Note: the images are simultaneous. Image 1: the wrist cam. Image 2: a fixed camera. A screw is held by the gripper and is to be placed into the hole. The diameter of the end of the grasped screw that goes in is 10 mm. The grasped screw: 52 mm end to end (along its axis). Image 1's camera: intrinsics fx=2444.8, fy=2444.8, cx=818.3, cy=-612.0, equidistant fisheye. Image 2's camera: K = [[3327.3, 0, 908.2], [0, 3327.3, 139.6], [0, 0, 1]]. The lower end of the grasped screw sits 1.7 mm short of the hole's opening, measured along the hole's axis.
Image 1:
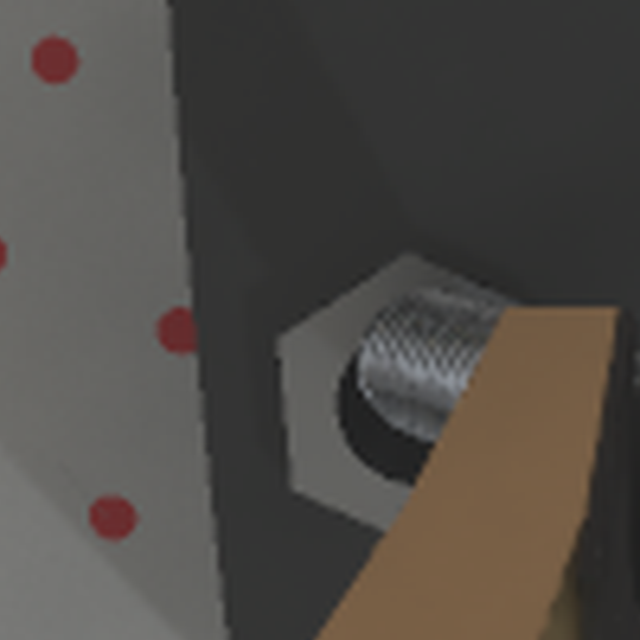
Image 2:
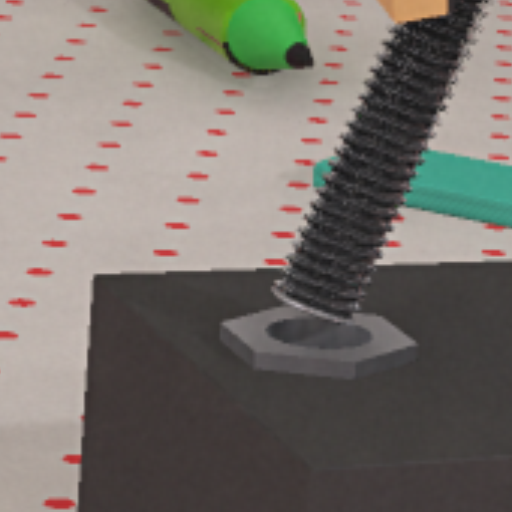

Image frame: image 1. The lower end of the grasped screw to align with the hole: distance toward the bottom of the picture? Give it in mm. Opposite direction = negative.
3.5

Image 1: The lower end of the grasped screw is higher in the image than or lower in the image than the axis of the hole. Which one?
Higher

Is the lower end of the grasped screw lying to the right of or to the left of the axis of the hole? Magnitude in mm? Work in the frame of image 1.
0.0 mm

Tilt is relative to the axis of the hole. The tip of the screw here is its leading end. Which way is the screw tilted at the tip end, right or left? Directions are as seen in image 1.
Left

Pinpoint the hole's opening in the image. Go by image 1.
(422, 405)

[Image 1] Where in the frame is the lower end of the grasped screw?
(422, 359)

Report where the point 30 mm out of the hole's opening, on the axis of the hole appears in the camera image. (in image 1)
(456, 514)

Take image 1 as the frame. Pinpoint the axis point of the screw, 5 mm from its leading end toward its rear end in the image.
(454, 372)

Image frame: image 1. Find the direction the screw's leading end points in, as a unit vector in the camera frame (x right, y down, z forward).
[-0.54, 0.19, 0.82]

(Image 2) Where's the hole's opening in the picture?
(319, 333)

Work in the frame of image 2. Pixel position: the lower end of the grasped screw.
(311, 308)

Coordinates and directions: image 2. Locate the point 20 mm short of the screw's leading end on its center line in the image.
(385, 141)

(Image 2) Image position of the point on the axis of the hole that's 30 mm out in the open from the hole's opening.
(341, 62)

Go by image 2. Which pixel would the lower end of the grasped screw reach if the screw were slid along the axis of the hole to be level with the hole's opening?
(310, 323)

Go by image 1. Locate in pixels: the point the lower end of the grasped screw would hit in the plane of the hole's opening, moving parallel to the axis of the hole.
(421, 355)

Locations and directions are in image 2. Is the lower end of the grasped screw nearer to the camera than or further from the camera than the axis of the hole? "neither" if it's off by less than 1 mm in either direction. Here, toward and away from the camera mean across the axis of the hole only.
Further
